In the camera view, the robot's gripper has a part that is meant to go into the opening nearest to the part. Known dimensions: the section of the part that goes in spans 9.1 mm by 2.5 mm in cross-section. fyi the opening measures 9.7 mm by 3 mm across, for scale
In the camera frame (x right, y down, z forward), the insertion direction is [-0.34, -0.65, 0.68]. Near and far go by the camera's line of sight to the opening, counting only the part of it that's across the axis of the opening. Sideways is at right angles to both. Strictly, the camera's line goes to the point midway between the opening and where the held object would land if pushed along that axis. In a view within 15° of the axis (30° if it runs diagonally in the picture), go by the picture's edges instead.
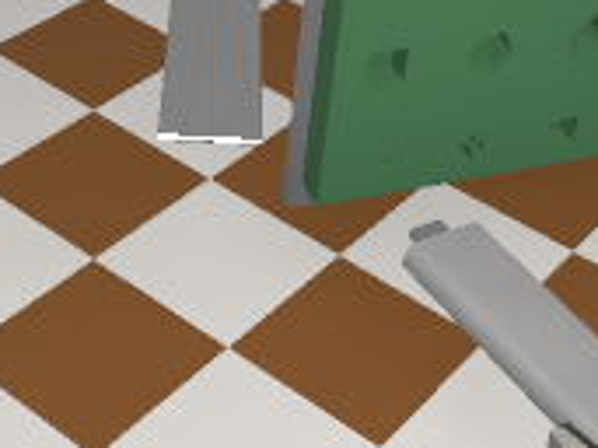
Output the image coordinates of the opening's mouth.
[370, 165]

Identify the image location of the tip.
[424, 228]

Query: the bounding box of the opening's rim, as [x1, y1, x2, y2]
[352, 158, 389, 172]

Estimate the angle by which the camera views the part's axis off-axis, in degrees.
56°

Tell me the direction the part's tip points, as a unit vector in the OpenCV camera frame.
[-0.51, -0.60, 0.61]

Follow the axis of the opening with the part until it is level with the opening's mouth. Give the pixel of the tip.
[386, 170]

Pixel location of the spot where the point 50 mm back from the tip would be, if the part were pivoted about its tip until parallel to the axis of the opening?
[529, 387]

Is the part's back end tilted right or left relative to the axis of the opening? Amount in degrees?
right, 10°

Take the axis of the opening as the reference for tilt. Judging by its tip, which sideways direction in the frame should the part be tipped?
Right

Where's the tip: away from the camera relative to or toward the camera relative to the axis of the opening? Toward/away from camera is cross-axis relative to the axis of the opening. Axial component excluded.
away

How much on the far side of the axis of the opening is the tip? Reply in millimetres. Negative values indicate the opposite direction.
+4.7

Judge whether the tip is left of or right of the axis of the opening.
right

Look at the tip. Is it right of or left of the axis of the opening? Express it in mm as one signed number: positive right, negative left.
+2.5

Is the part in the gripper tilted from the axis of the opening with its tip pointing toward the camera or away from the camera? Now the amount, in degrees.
toward, 6°

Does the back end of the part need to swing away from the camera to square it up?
No

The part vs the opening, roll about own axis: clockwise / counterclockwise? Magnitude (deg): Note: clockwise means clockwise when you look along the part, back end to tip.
Hard to tell from this view: probably between 27° clockwise and 4° counterclockwise. A closer look or another angle would help.

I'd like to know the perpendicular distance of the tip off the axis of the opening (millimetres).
5.3 mm
